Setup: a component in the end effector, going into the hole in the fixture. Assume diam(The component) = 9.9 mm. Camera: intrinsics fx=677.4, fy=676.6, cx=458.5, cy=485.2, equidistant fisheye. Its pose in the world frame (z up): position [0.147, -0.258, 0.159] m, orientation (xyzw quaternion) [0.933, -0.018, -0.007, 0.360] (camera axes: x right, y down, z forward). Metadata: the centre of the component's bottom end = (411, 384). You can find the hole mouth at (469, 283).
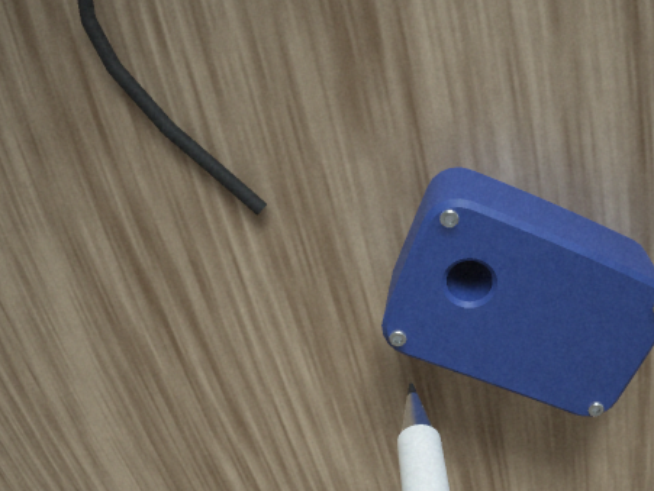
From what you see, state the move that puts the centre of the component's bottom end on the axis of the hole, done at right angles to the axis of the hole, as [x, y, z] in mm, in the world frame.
[15.5, 21.3, 0.0]

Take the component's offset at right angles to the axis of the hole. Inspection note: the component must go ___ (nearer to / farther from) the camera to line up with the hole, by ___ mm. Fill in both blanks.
Nearer to, 22.7 mm

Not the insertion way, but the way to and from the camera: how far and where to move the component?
22.7 mm closer to the camera

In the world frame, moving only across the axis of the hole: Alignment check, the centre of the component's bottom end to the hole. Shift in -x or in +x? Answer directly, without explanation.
+x

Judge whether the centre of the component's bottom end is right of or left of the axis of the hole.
Left

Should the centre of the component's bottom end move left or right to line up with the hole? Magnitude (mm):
13.4 mm right

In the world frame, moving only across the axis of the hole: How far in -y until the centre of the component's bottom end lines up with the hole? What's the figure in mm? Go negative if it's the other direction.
-21.3

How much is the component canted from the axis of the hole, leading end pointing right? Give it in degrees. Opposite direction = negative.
-8

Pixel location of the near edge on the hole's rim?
(471, 262)

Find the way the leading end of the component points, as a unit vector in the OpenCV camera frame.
[-0.13, -0.68, 0.72]

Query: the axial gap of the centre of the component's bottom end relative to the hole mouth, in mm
12.8

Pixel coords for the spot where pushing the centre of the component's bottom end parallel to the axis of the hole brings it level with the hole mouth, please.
(413, 357)

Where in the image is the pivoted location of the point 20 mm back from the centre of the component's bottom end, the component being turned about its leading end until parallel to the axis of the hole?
(406, 433)
